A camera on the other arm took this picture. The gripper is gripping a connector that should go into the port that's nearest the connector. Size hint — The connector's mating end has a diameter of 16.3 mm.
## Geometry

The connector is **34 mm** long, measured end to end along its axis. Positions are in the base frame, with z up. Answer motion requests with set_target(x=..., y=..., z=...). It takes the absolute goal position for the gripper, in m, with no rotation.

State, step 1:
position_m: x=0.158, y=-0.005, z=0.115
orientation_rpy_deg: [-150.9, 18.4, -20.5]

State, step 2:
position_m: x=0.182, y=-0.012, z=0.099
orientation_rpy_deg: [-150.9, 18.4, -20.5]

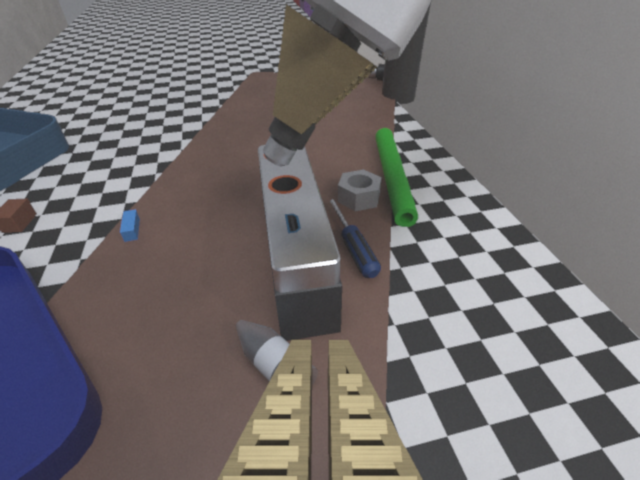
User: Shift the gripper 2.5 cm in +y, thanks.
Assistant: set_target(x=0.182, y=0.013, z=0.099)

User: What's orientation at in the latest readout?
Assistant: [-150.9, 18.4, -20.5]

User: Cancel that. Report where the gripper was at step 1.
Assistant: x=0.158, y=-0.005, z=0.115

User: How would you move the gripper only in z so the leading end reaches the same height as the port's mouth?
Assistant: set_target(x=0.182, y=-0.012, z=0.077)
